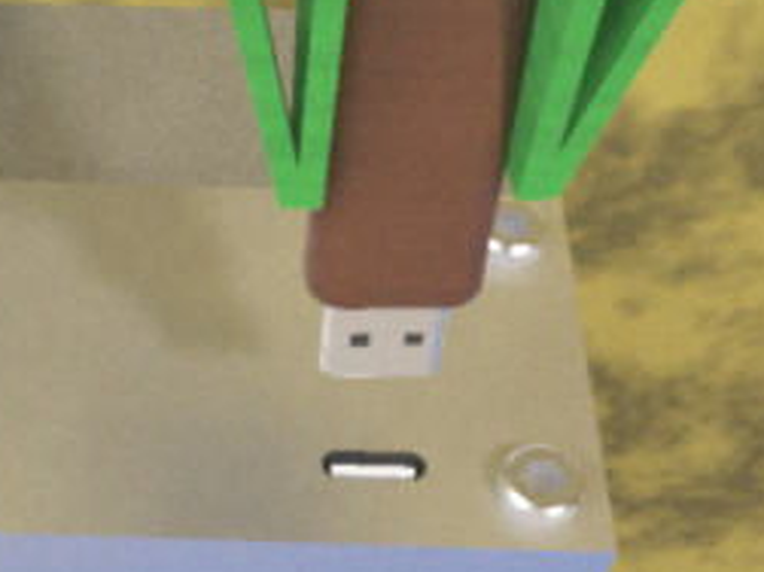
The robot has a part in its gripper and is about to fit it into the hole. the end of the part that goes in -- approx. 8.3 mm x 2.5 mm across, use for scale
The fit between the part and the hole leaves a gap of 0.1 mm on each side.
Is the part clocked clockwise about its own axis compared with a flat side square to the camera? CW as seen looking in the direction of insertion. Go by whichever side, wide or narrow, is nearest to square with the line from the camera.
No

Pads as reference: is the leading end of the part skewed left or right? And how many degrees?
1.9° left

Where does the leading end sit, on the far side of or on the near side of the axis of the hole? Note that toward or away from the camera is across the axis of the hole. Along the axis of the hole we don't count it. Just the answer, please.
Near side

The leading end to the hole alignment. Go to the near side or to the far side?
Far side

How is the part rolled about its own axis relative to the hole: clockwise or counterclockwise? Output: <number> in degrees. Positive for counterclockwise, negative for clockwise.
5.0

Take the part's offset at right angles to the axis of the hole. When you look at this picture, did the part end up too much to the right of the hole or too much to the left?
left

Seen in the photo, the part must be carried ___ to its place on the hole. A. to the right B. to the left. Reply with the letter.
A

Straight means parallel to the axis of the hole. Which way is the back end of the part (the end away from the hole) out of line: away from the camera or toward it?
Away from the camera

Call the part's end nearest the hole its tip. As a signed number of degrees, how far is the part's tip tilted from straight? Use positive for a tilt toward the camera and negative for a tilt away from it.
+14.9°

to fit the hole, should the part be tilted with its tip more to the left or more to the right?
left

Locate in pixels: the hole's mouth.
(374, 465)

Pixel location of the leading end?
(378, 367)

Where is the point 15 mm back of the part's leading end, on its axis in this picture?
(405, 175)

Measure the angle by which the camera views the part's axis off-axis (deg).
52.9

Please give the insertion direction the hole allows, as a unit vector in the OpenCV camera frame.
[-0.01, 0.55, 0.84]

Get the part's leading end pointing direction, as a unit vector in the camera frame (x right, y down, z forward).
[-0.02, 0.75, 0.66]

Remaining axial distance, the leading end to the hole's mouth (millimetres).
16.1 mm

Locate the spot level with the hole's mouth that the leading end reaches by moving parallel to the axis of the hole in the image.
(354, 490)

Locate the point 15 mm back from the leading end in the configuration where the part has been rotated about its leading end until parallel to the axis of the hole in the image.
(407, 216)
